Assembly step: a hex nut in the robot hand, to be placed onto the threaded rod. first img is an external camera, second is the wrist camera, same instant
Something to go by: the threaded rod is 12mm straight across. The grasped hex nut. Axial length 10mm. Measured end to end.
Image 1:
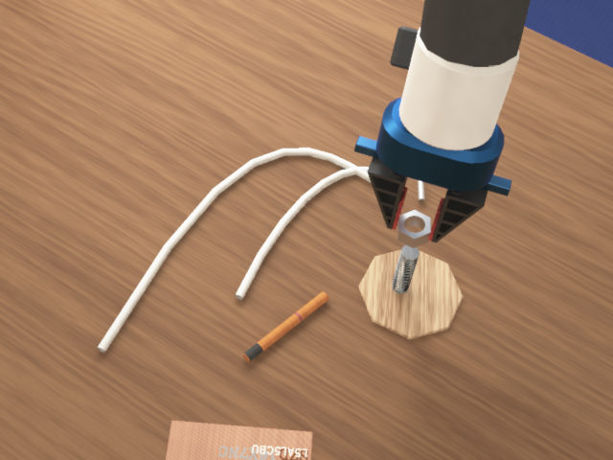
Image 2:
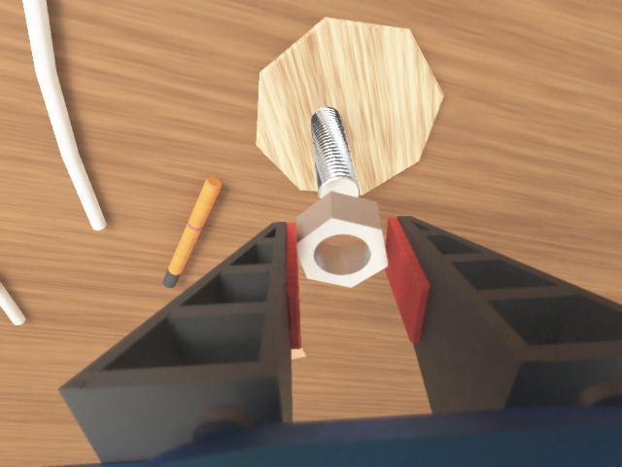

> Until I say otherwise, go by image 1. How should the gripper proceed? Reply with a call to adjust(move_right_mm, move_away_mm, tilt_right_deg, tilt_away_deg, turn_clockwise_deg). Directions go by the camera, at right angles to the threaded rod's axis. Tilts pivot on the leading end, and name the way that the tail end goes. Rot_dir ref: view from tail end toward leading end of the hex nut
adjust(1.5, -2.5, 5, -2, 0)
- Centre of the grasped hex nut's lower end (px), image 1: [413, 234]
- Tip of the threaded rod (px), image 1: [410, 251]
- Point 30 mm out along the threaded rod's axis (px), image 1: [418, 225]
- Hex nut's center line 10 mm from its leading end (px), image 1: [414, 224]
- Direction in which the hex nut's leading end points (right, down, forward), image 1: [0.01, 0.59, 0.81]
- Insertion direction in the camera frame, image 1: [-0.06, 0.55, 0.84]
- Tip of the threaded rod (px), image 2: [339, 194]
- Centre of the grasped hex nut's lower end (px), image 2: [340, 226]
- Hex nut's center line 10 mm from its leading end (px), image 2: [342, 255]
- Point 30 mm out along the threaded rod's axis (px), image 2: [354, 275]
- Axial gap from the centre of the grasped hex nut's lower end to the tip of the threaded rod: 16 mm
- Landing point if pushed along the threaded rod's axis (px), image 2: [334, 187]
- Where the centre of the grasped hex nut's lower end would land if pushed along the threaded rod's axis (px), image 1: [409, 247]

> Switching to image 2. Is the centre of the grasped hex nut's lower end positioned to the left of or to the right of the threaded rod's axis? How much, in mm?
Left, 1 mm

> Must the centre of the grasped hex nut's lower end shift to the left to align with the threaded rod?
No
